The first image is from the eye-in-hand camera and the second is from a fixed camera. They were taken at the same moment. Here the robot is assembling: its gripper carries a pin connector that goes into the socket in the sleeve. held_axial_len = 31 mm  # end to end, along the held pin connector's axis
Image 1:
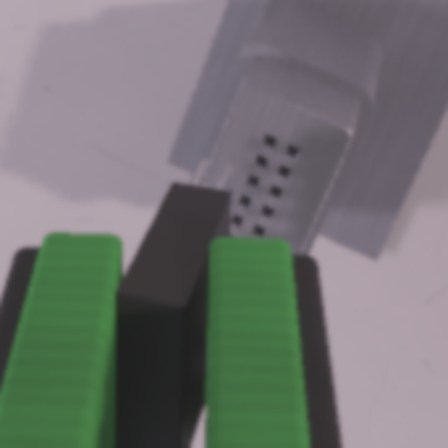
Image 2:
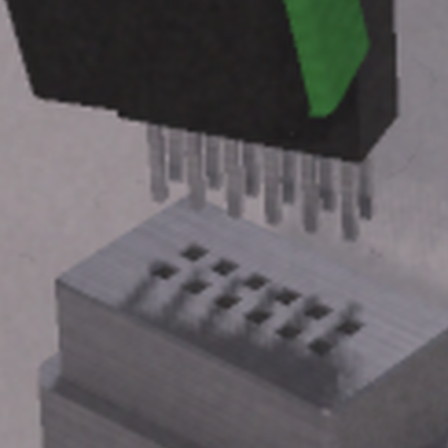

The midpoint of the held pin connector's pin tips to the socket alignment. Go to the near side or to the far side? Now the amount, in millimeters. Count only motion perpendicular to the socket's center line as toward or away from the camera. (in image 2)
near side, 5.4 mm
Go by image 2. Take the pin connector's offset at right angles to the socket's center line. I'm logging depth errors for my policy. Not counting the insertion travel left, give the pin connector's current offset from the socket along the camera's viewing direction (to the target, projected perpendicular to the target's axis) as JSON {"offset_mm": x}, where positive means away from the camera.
{"offset_mm": 5.4}
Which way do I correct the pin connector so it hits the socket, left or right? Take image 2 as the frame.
left
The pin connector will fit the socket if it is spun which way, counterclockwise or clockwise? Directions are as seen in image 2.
clockwise
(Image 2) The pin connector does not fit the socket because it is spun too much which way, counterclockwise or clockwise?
counterclockwise
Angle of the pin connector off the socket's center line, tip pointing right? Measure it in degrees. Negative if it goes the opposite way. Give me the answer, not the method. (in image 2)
+1
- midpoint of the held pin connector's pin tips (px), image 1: (215, 221)
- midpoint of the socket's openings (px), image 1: (259, 197)
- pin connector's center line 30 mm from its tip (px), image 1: (151, 379)
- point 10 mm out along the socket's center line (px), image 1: (245, 237)
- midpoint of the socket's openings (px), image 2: (256, 298)
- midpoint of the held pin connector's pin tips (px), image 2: (263, 207)
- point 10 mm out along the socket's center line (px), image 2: (251, 197)
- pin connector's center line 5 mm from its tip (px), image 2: (260, 156)
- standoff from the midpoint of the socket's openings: 5.4 mm
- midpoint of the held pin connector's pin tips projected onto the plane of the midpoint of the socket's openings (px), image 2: (266, 261)
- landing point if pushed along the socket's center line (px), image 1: (224, 200)
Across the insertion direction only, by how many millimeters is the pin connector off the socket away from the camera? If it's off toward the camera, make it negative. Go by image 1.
+2.9 mm
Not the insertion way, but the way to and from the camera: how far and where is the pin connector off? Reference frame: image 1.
2.9 mm too far from the camera
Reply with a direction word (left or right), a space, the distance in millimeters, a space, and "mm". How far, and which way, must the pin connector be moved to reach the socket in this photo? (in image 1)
right 4.6 mm
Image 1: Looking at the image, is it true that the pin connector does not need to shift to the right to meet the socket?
No
